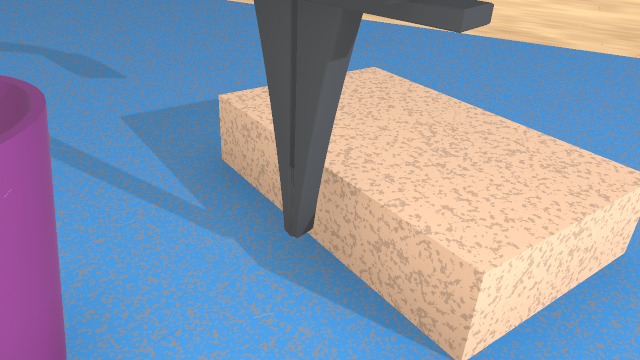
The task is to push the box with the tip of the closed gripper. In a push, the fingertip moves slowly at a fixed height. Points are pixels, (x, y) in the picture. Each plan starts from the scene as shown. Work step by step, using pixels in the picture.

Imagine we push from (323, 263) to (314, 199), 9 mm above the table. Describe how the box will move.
Center of mass: (403, 166)
Looking along the push, its line passes 49 mm left of the center of mass.
Pushing on the left turns it clockwise.
Answer: It slides, and turns clockwise by about 10° (seen from above).

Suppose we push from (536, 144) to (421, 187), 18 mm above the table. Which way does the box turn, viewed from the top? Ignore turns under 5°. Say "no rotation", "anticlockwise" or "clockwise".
Center of mass: (403, 166)
Looking along the push, its line passes 17 mm left of the center of mass.
Pushing on the left turns it clockwise.
Answer: clockwise

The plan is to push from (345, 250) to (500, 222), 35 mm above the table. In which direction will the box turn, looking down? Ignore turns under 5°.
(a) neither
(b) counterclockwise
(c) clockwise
Center of mass: (403, 166)
Looking along the push, its line passes 77 mm right of the center of mass.
Pushing on the right turns it counterclockwise.
Answer: b
